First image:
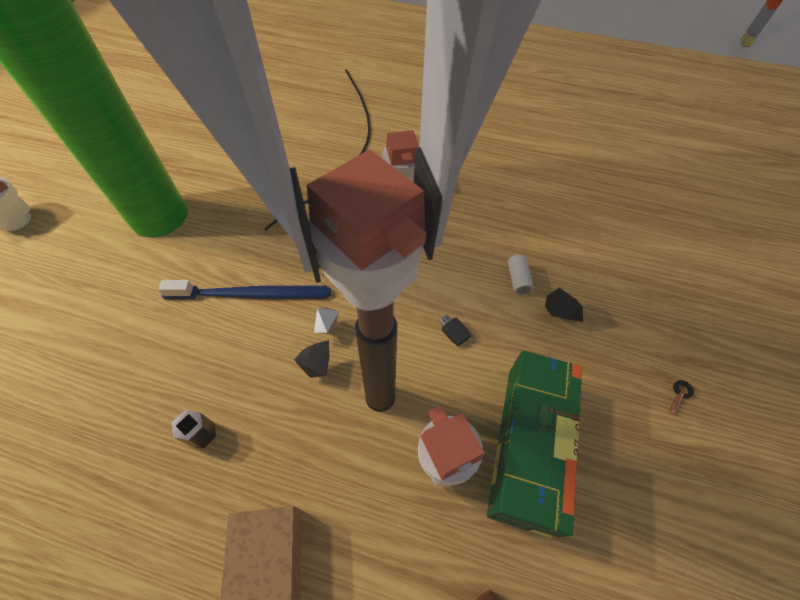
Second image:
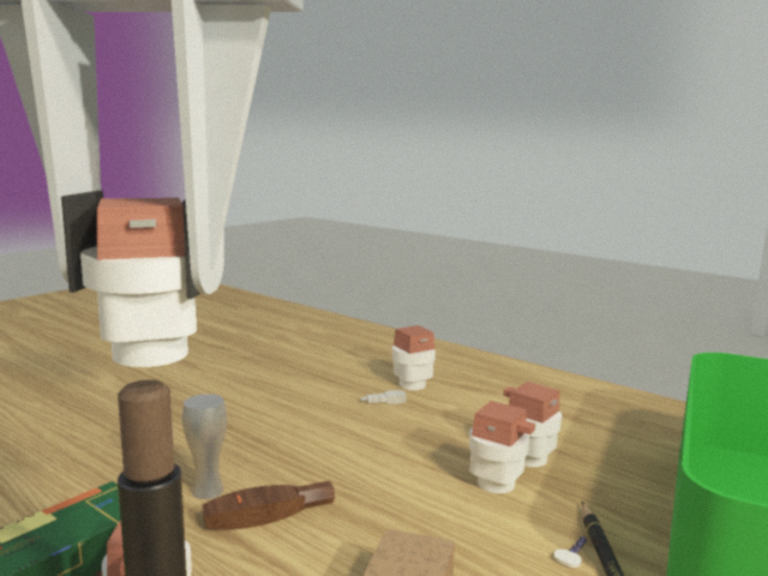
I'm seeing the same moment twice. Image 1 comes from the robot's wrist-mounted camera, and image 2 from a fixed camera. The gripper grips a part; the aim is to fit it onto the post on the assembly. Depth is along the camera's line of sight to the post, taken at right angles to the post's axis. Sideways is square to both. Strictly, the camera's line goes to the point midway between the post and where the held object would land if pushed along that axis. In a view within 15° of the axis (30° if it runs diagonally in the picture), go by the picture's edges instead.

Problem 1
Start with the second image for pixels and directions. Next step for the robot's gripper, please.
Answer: Move the part 2.9 mm left and 2.2 mm closer to the camera. Then guide it straight on.
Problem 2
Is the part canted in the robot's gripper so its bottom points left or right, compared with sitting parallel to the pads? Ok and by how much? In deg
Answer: 0.0 degrees
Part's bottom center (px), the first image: [371, 284]
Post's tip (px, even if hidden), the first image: [374, 290]
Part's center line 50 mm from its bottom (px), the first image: [365, 190]
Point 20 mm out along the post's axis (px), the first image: [372, 262]
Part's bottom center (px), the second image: [150, 355]
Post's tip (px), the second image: [143, 386]
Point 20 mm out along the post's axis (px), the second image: [139, 328]
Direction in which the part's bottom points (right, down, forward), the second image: [-0.02, 0.97, 0.23]
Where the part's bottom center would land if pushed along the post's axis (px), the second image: [152, 383]
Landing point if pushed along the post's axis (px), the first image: [372, 297]
